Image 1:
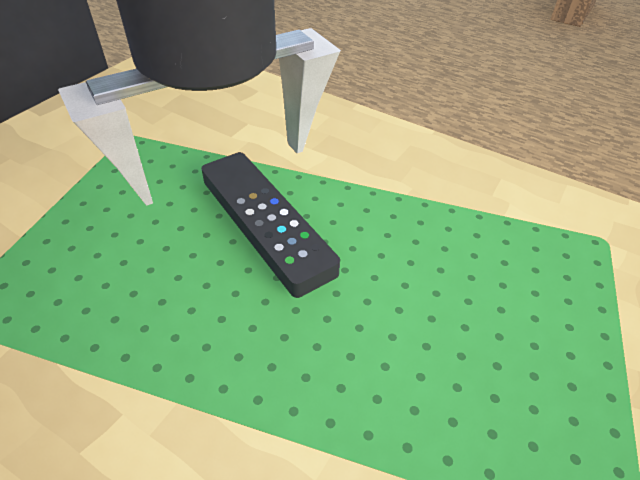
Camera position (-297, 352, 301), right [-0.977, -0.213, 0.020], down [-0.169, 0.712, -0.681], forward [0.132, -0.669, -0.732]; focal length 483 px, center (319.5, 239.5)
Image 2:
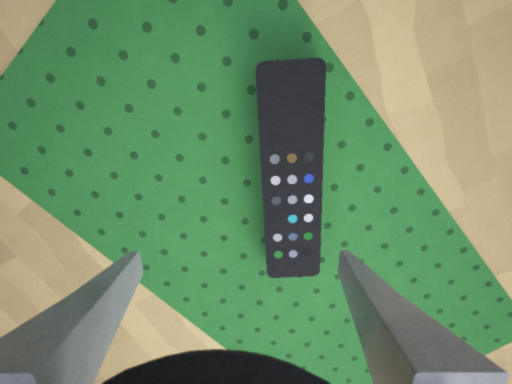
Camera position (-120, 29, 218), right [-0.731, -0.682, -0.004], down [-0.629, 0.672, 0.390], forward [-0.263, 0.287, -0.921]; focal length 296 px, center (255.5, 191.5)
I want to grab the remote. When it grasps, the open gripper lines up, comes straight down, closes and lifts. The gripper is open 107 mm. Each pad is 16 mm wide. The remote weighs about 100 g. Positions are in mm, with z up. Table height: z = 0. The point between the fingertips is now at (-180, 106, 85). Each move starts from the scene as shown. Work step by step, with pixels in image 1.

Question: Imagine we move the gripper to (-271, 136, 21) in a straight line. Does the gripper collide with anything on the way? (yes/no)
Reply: Path of the gripper's tip: (225, 171) to (340, 284)
Height above the table: 85 mm to 21 mm
Nothing is in the way.
Answer: no

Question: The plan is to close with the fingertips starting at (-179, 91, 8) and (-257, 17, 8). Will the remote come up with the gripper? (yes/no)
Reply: Open fingertips: (242, 232) and (349, 190)
Their height above the table: 8 mm
Way in: clear.
The fingers overlap it by 10 mm from their tips.
Width at the pads: 43 mm
Once gripped, the pads press on it head-on.
Weight: about 100 g
Center of mass: (265, 216), 8 mm horizontally from the middle of where it's gripped
The pads can hold that.
Answer: yes
